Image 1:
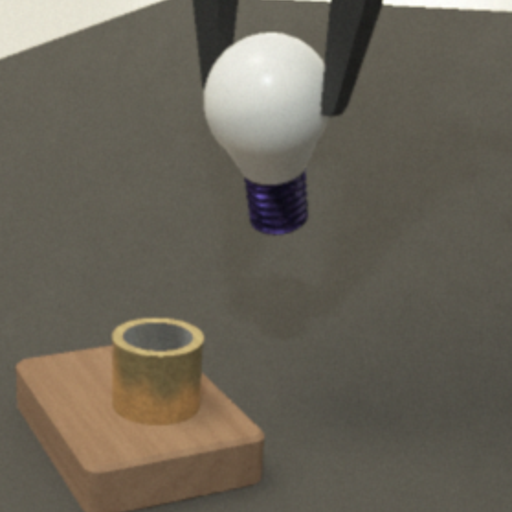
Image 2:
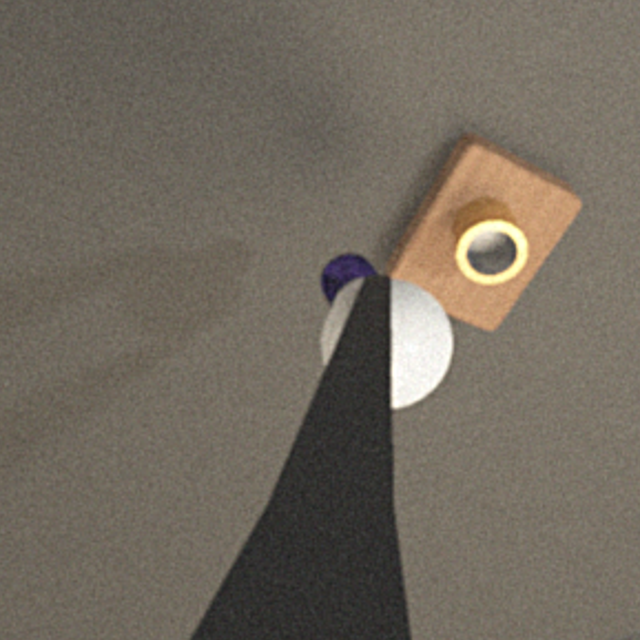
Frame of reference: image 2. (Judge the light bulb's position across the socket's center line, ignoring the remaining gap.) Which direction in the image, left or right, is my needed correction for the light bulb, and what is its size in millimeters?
Right, 33 mm
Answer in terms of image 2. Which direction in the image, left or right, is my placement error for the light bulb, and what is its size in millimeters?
Left, 33 mm
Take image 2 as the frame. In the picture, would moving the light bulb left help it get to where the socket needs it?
No
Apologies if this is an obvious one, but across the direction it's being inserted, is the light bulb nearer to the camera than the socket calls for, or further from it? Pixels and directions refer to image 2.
nearer
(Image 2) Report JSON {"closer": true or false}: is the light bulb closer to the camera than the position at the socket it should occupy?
{"closer": true}
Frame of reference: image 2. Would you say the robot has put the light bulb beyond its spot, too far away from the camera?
No
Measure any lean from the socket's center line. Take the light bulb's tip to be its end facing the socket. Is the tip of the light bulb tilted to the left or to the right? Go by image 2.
The tip is tilted to the left.
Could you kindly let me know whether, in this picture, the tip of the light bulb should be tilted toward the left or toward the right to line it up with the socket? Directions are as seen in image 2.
The tip should be tilted toward the right.
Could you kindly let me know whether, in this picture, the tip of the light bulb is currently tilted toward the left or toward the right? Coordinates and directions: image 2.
The tip is tilted toward the left.
